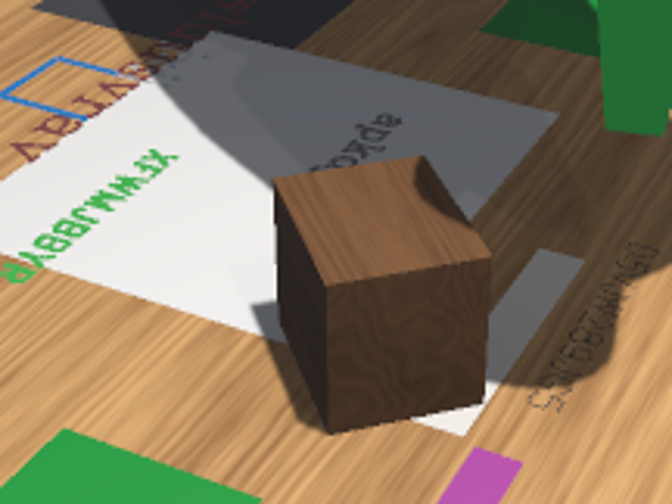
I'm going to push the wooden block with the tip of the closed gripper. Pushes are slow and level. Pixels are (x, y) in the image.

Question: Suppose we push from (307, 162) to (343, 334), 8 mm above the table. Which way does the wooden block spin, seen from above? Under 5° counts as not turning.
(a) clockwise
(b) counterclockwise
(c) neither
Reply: b
